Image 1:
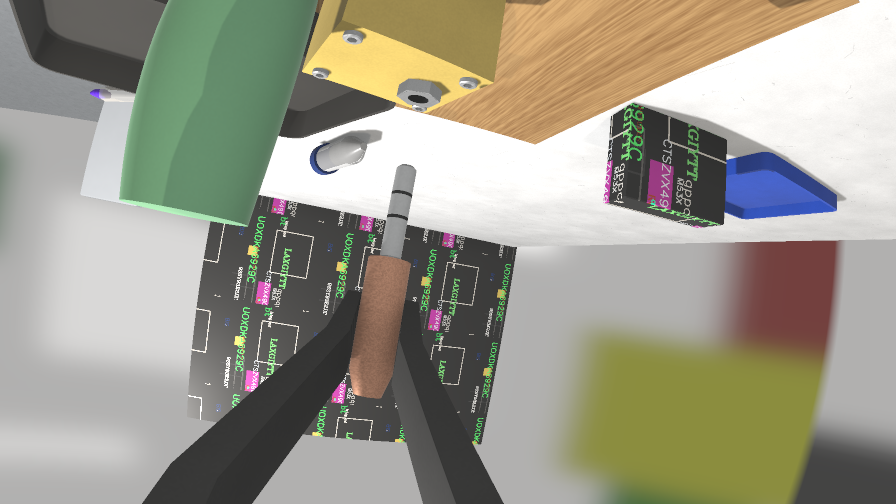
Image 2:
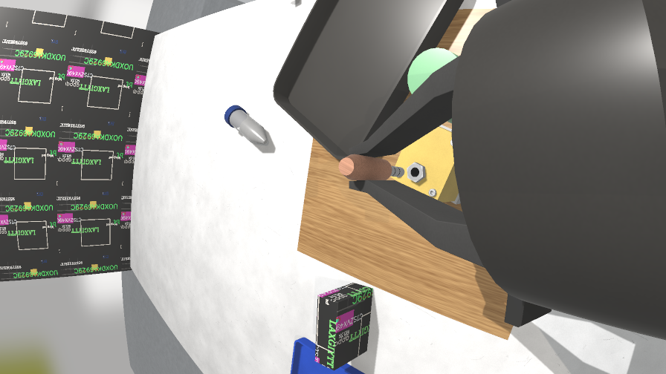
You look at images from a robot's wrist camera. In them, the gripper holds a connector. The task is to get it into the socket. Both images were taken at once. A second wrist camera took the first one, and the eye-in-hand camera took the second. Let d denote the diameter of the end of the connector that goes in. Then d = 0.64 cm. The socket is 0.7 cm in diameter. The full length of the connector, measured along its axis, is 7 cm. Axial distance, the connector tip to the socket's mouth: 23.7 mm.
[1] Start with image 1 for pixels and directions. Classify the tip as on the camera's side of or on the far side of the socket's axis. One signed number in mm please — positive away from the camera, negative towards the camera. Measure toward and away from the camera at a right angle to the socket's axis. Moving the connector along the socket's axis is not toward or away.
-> -1

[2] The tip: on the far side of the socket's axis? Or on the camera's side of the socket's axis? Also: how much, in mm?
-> 1 mm to the camera's side

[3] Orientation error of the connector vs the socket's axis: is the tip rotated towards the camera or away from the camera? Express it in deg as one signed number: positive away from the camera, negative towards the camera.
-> 8

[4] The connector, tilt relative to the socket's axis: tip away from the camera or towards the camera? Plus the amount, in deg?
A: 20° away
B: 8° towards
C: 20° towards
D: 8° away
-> D
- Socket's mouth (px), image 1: [418, 99]
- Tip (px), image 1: [407, 166]
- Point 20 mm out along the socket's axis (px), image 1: [406, 156]
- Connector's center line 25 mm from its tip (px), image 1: [392, 244]
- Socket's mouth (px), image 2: [414, 172]
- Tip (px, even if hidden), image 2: [400, 172]
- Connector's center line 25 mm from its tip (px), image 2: [385, 170]
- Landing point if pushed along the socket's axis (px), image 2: [416, 173]
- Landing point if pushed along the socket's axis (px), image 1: [420, 97]

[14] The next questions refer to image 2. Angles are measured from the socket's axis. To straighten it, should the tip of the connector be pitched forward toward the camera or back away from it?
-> The tip should be pitched forward toward the camera.

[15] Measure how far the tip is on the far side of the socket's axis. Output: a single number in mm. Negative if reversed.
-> -2
